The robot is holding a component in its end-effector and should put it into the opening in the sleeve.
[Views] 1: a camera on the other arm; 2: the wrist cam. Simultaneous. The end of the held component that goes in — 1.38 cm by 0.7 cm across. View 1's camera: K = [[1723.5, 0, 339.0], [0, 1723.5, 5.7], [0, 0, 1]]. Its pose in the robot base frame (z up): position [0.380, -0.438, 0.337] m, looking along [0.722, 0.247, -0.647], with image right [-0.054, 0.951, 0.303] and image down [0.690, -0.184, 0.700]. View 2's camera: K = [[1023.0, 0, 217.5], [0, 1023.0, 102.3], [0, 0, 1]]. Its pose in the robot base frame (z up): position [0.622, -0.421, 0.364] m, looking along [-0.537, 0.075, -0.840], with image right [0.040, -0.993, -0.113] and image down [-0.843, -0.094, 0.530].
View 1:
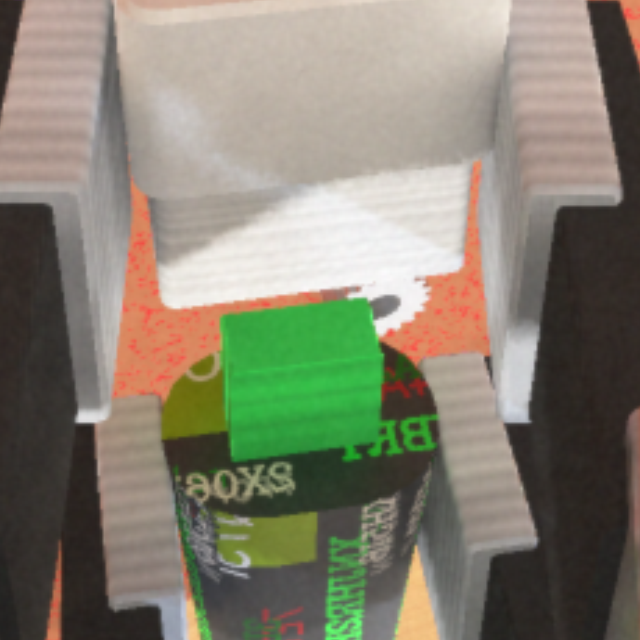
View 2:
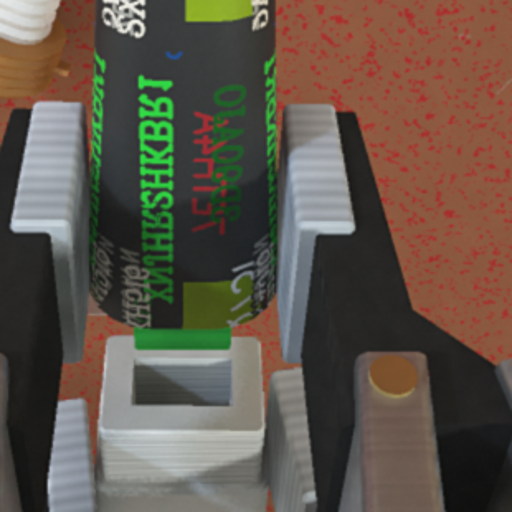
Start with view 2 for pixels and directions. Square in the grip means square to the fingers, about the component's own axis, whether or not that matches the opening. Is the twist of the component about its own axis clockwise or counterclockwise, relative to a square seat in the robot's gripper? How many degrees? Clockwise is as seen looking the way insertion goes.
0.0 degrees
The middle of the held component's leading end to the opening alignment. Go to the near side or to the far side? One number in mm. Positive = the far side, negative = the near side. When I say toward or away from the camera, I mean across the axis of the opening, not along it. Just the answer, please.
1.6
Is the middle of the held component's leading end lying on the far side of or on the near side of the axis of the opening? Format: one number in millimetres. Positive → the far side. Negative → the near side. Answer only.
-1.6
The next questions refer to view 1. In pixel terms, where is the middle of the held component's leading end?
(300, 333)
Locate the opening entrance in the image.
(298, 211)
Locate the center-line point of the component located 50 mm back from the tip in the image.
(298, 628)
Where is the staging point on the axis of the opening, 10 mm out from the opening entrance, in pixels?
(297, 288)
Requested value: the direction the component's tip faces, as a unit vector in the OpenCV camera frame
[0.02, -0.76, -0.65]
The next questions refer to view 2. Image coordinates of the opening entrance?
(182, 381)
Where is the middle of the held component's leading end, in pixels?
(182, 331)
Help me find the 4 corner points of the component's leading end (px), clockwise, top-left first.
(139, 313), (226, 313), (228, 350), (137, 349)
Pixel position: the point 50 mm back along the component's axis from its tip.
(185, 57)
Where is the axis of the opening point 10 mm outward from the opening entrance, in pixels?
(183, 341)
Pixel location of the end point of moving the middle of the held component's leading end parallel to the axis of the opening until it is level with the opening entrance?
(182, 390)
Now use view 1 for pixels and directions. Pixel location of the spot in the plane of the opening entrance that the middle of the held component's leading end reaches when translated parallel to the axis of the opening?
(301, 225)
